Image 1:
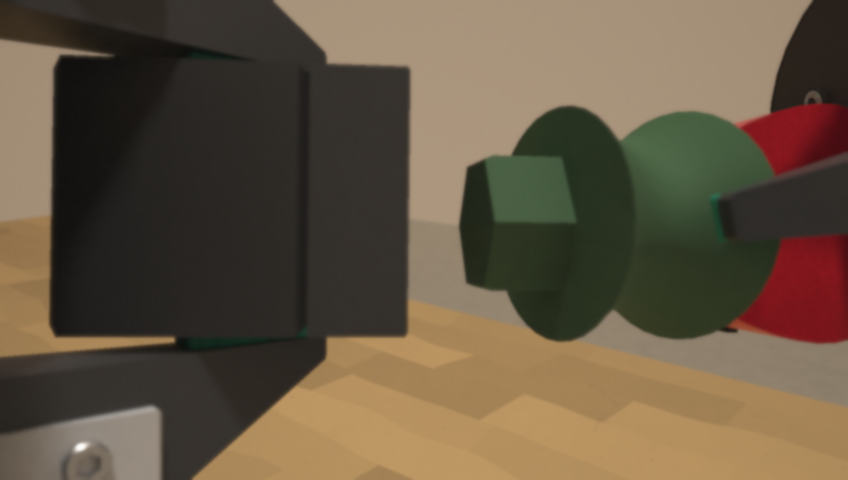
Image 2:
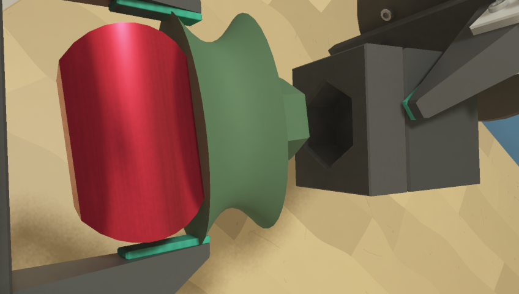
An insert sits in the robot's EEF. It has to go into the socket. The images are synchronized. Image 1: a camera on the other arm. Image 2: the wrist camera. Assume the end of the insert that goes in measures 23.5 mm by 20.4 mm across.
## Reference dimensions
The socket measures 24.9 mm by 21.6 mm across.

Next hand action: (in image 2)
Tilt the insert's back end 5.4° up in the image, pivoting on its tip. Shift the insert 1.7 mm down in the image and 2.3 mm closer to the camera. Then guide it straight in.
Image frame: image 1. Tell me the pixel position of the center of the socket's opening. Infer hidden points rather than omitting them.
(401, 209)
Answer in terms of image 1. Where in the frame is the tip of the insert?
(474, 224)
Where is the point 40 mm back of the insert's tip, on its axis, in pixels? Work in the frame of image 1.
(704, 226)
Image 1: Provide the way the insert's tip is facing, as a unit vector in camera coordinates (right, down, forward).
[-0.98, -0.01, -0.18]
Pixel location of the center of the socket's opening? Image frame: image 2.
(325, 124)
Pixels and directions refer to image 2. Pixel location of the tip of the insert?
(287, 118)
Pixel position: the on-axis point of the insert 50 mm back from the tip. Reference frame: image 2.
(101, 139)
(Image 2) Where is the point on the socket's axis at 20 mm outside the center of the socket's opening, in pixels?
(265, 124)
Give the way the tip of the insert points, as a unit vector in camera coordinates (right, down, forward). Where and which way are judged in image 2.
[0.88, -0.13, 0.46]
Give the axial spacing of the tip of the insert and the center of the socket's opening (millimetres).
11.5 mm
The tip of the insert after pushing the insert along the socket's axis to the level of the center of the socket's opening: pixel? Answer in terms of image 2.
(320, 118)
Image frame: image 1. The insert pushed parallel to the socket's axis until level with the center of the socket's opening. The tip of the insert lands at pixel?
(402, 223)
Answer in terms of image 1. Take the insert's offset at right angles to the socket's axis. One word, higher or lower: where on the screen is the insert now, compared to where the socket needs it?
lower
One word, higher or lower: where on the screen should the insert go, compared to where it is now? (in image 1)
higher
